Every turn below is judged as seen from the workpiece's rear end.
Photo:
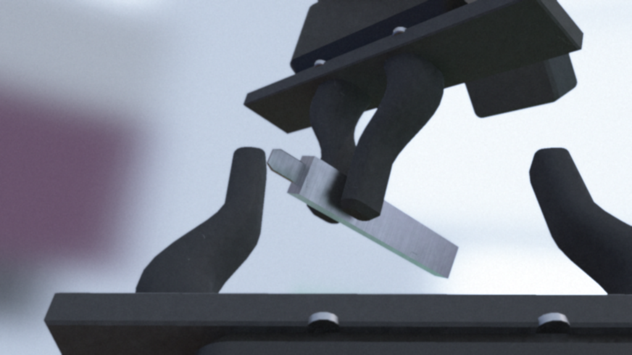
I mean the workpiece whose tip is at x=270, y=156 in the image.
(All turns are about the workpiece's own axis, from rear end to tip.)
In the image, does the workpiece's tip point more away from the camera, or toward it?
toward
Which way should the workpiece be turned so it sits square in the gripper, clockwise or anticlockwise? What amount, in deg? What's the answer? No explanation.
10 degrees clockwise
